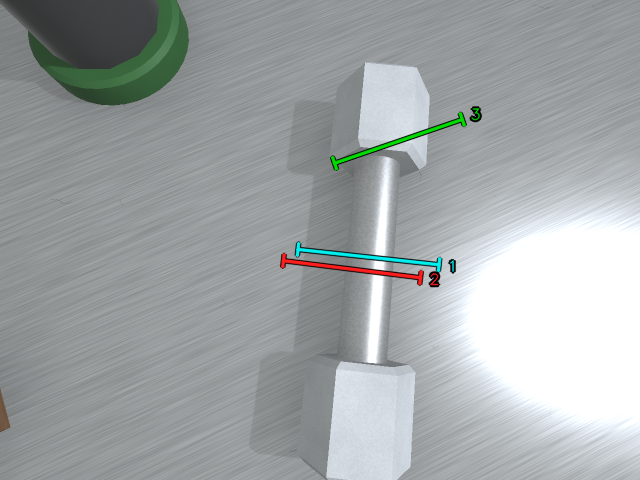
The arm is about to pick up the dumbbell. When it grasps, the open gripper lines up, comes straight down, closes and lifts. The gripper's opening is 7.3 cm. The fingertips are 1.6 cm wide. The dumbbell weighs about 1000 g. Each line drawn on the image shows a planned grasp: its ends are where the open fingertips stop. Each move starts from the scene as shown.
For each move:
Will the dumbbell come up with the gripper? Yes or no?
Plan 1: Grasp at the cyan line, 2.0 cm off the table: Yes
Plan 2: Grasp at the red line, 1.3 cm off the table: Yes
